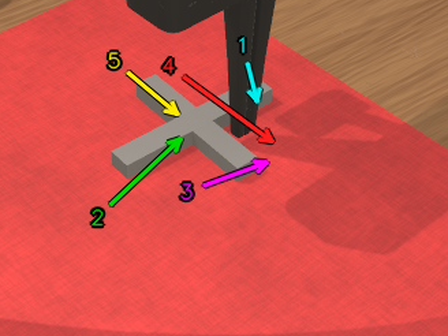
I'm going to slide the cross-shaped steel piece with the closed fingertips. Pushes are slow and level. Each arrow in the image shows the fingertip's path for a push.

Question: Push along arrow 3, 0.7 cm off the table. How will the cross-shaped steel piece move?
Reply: It slides, and turns counterclockwise by about 25° (seen from above).
